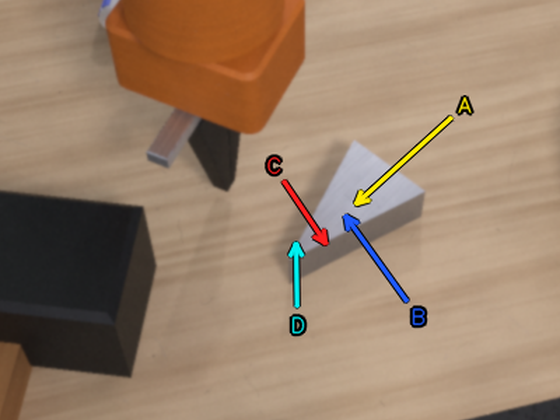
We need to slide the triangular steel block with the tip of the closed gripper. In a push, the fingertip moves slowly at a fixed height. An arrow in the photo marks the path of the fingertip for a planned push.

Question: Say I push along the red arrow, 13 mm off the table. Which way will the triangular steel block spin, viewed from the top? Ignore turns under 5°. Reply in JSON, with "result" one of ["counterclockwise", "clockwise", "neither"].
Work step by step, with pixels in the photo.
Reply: The push goes from [284, 181] to [325, 243].
In the photo, it goes mostly down.
The center of mass is at [355, 208]. Projected to the push's height, it's at [356, 203].
The push's line passes left of the center of mass.
Pushing down, left of the center of mass, turns it counterclockwise.
Answer: {"result": "counterclockwise"}
